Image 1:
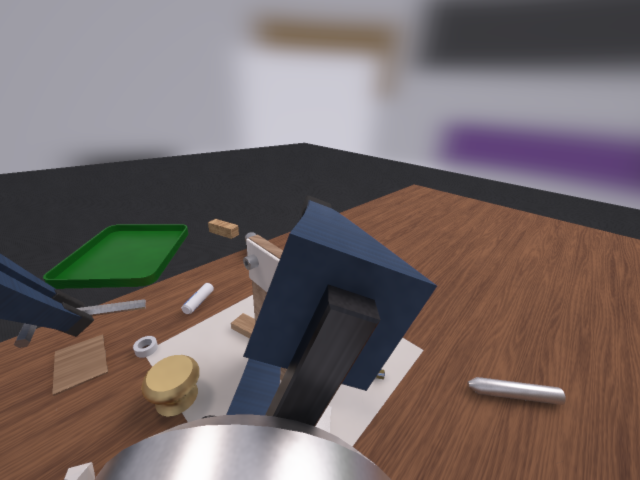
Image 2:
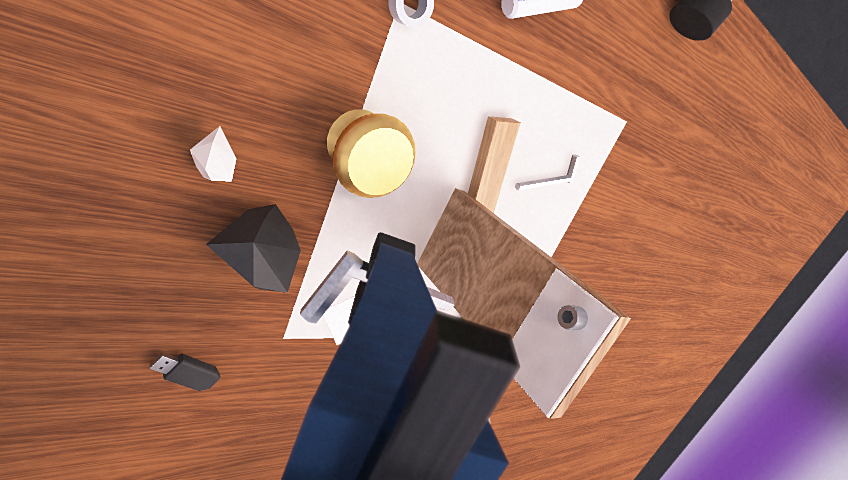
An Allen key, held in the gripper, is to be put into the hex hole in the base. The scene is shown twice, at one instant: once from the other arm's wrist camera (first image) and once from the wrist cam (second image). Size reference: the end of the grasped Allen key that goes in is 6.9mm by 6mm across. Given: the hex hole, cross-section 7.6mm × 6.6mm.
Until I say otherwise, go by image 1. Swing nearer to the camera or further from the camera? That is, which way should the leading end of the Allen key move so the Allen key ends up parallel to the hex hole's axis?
further
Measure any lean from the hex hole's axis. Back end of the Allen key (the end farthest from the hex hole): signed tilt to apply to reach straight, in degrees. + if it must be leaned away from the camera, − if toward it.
-7°
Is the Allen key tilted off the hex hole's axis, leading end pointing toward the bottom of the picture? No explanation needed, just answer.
yes
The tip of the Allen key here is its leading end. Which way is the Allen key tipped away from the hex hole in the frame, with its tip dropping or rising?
dropping
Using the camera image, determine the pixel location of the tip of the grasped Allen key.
[145, 303]
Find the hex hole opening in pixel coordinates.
[246, 263]
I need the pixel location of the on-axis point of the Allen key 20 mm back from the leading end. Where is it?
[112, 308]
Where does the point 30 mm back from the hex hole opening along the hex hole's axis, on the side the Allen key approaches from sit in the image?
[216, 275]
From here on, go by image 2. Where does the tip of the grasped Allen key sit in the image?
[448, 303]
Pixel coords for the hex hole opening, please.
[567, 316]
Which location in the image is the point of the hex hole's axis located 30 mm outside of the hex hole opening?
[532, 313]
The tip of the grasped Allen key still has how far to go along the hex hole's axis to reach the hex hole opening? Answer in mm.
85.8 mm
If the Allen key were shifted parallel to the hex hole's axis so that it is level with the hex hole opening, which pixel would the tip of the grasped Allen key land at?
[566, 316]
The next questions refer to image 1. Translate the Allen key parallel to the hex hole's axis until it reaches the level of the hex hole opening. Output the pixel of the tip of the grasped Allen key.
[246, 264]
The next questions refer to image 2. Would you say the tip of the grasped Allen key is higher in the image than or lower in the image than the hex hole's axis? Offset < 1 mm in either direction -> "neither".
neither
